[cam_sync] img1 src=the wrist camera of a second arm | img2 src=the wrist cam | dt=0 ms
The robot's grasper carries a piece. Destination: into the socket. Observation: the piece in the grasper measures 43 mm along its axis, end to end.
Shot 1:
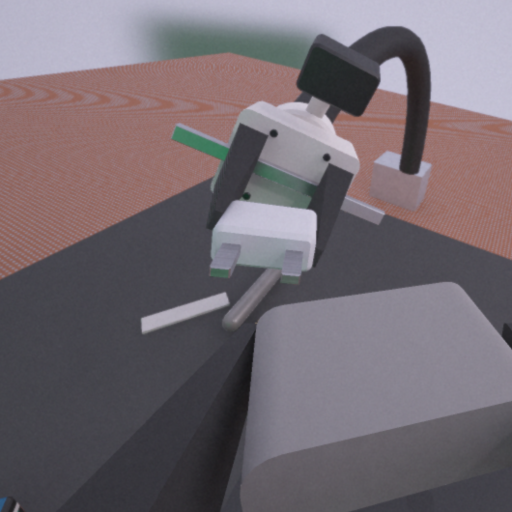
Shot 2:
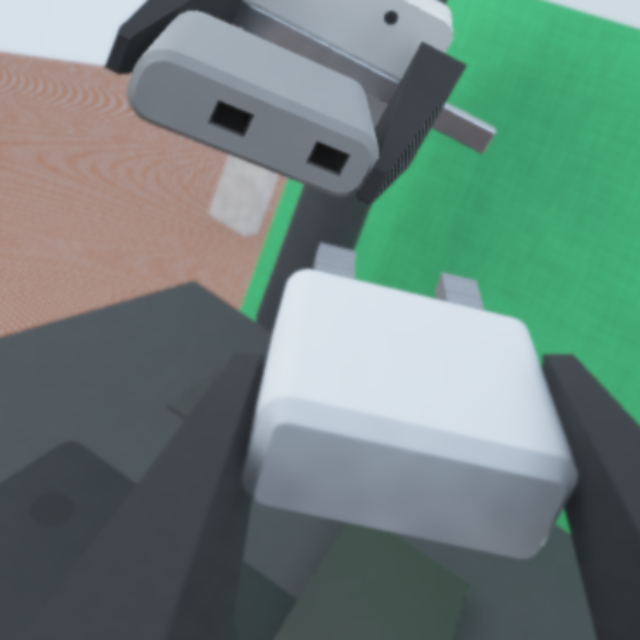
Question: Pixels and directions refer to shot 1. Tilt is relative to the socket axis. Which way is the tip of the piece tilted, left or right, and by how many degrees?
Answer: Left, 6 degrees

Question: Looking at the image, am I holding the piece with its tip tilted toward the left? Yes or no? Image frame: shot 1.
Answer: Yes

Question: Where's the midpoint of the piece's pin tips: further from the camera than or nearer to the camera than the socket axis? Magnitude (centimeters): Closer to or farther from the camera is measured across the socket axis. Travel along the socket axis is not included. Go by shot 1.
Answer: 0.27 cm further

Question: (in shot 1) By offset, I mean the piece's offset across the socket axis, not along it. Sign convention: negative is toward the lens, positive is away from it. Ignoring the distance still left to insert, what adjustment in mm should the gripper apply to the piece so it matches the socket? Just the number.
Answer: -2.7

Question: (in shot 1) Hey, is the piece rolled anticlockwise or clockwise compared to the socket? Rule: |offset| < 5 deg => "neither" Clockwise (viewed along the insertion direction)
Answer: anticlockwise

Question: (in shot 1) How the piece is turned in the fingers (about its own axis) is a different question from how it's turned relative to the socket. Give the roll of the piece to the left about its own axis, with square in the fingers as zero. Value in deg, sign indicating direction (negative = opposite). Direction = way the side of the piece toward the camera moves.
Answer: 16
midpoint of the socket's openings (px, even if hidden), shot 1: (345, 318)
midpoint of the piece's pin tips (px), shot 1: (255, 276)
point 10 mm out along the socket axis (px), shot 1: (339, 295)
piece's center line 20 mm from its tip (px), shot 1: (265, 246)
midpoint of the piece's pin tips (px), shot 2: (395, 269)
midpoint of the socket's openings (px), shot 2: (280, 139)
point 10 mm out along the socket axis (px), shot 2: (278, 160)
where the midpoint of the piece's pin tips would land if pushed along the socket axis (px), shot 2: (378, 190)
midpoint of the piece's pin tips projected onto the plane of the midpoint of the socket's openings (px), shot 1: (247, 342)
